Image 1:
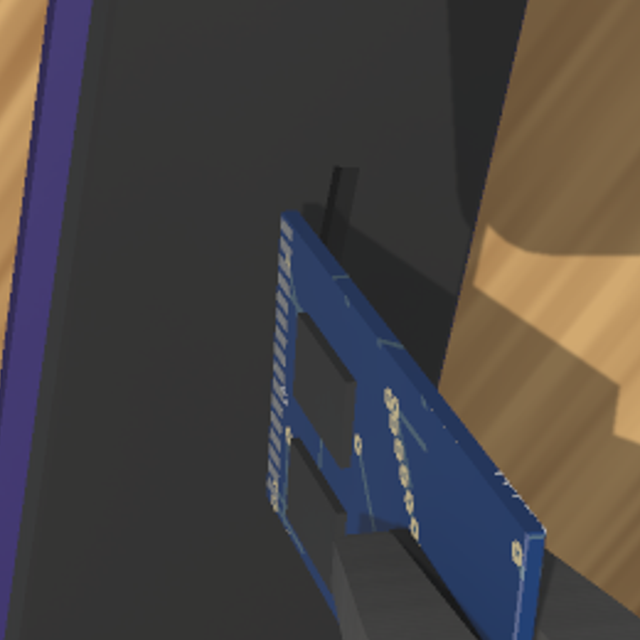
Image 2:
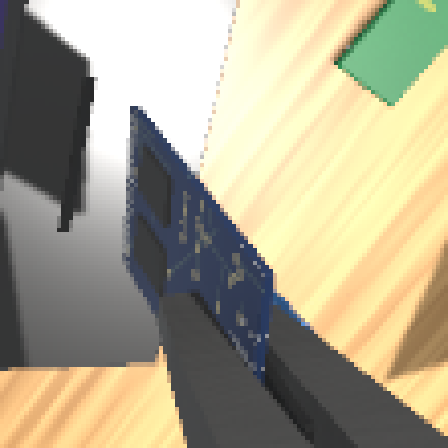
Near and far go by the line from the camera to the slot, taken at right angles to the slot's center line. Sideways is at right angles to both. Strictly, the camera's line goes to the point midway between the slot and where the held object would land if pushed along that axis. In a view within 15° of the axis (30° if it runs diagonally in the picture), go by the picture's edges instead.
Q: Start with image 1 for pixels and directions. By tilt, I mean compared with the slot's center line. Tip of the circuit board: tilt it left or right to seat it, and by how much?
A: Right by 3°
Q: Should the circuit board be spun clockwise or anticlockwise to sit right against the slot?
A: clockwise
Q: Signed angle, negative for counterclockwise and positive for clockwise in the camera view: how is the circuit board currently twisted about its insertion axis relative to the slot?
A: -7°
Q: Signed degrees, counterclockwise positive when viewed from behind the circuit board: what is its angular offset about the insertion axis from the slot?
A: +7
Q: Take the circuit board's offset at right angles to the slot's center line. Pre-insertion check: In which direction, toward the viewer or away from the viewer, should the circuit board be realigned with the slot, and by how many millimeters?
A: Away from the viewer, 4.1 mm
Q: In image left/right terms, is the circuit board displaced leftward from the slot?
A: Yes
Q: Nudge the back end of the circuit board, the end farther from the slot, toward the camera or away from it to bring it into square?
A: Toward the camera
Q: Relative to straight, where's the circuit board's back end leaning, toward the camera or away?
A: It's leaning away from the camera.
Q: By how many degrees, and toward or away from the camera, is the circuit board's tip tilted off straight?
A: 3 degrees, toward the camera.
